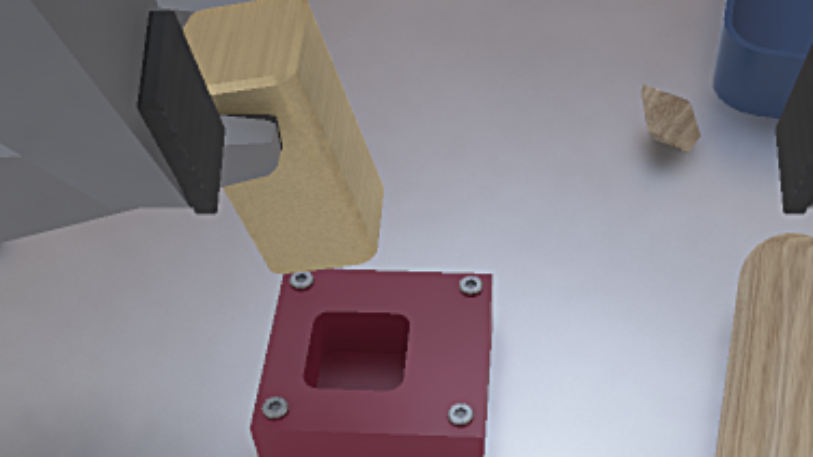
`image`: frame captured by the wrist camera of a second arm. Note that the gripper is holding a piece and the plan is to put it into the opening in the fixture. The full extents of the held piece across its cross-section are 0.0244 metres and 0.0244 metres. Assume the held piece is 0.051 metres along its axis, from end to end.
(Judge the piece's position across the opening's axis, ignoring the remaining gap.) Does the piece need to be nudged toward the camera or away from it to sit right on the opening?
Away from it

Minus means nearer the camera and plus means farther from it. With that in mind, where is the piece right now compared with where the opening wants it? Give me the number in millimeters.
-4.2 mm

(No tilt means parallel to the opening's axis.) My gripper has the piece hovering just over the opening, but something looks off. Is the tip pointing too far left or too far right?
Too far right.

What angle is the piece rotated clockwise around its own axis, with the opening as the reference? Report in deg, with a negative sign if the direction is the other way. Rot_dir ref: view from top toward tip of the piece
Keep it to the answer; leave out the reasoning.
-1

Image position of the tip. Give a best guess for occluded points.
(328, 229)

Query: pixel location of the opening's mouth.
(357, 350)

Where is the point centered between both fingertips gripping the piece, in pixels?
(289, 86)

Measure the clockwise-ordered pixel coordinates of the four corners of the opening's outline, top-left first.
(315, 310), (411, 313), (402, 391), (300, 388)

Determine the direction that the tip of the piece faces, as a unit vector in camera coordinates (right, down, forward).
[0.20, 0.57, 0.80]

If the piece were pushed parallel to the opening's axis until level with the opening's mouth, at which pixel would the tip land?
(351, 364)

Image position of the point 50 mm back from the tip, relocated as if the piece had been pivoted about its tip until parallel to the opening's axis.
(294, 32)
